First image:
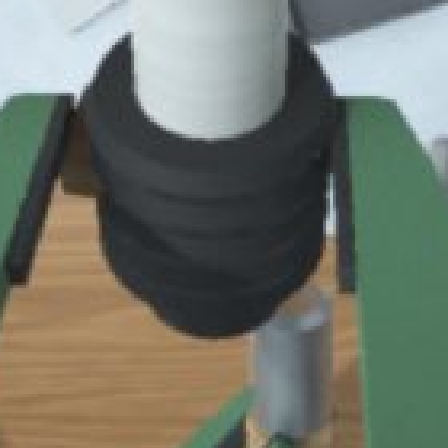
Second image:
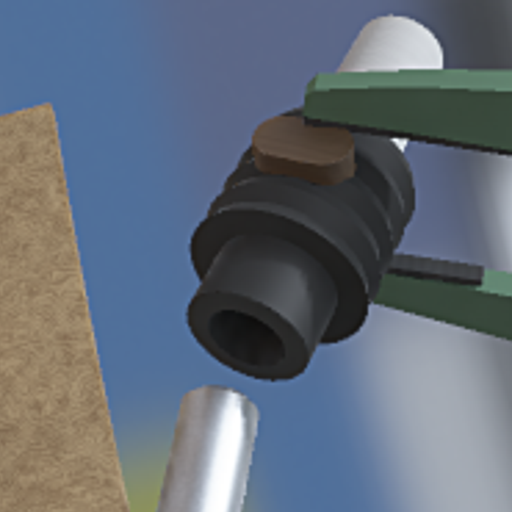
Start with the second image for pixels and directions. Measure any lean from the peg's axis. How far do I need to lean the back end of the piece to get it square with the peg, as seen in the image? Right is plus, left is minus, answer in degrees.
-14.0°
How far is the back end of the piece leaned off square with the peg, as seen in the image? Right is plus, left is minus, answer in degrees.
14.0°
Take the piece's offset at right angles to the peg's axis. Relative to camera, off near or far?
Near
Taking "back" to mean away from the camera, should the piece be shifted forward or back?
back
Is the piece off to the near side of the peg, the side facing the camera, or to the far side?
near
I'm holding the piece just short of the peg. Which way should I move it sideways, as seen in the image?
Left.
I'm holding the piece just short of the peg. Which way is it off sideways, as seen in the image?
Right.
